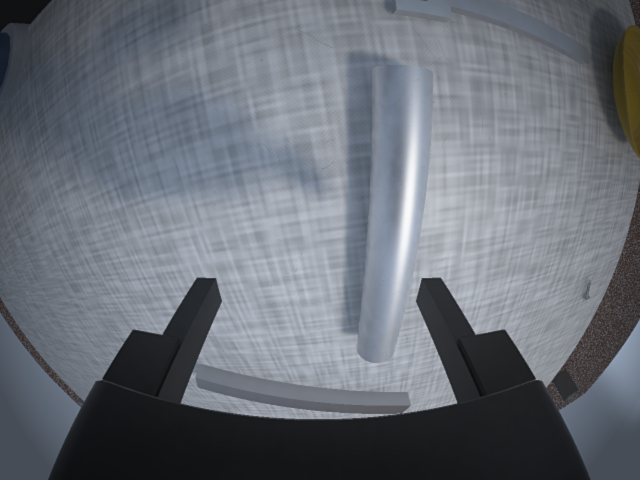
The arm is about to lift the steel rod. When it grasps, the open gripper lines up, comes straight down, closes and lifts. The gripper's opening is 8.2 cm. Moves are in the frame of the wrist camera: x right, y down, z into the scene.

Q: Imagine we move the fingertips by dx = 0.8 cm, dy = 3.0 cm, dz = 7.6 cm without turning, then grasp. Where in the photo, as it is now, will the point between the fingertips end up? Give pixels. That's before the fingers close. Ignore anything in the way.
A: (331, 311)

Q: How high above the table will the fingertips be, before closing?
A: 1.9 cm

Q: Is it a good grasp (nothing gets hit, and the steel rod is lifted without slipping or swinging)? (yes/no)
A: no

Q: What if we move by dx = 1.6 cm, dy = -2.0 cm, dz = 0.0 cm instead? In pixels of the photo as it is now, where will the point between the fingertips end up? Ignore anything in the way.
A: (359, 239)

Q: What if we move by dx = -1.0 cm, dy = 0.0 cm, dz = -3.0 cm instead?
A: (282, 311)
